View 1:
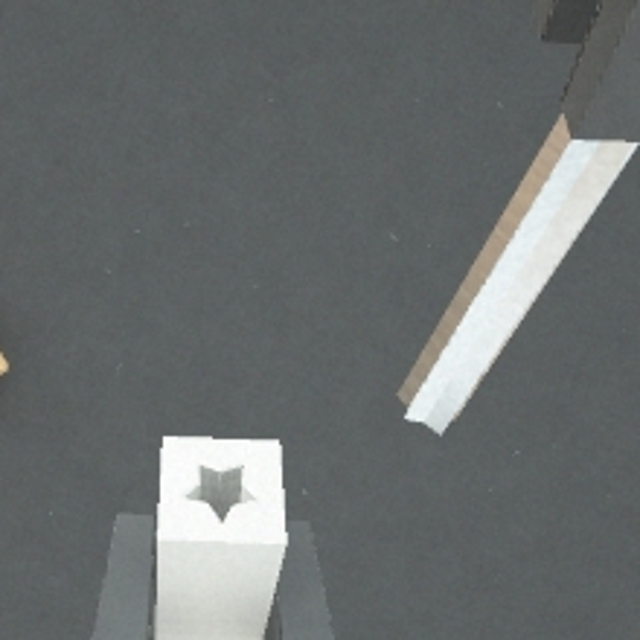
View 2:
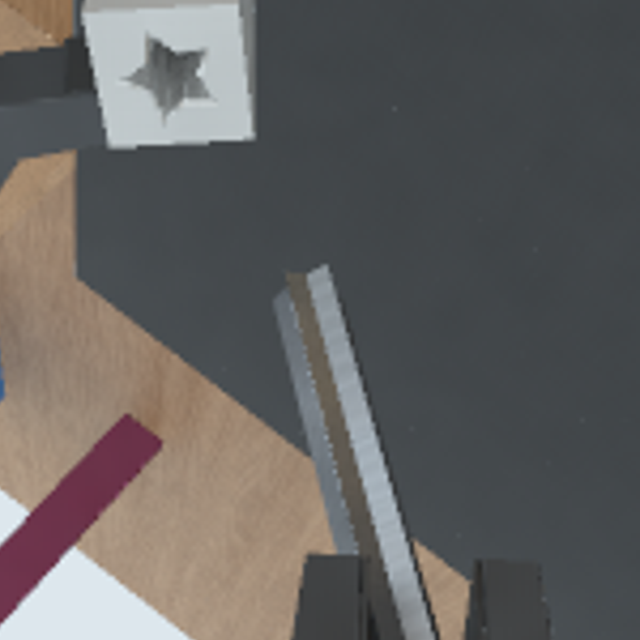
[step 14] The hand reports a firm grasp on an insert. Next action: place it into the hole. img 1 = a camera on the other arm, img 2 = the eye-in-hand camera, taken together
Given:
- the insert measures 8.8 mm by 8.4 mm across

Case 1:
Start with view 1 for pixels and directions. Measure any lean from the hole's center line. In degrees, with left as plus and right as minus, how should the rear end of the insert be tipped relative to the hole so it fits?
+11°
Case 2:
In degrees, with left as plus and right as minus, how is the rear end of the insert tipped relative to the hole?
-11°
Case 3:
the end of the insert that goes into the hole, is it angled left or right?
left
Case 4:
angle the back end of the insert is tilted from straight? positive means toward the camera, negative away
-13°
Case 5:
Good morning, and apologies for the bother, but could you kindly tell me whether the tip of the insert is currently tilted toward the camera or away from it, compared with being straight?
Toward
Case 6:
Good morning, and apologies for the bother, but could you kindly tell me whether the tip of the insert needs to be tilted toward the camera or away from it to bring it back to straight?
Away
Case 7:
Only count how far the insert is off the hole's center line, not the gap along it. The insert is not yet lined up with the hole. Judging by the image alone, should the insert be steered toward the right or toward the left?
Toward the left
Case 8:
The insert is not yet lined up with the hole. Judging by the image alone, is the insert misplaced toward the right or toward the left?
Toward the right
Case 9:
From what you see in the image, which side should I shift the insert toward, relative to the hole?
The left
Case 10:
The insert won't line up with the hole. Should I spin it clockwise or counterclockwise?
Spin it 17° clockwise.
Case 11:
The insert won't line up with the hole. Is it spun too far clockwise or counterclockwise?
It's spun 17° too far counterclockwise.
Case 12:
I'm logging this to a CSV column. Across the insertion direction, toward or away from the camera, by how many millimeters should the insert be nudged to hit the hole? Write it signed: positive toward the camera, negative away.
20.6
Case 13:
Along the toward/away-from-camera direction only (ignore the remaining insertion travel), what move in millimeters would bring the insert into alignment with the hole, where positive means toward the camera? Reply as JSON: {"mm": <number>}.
{"mm": 20.6}
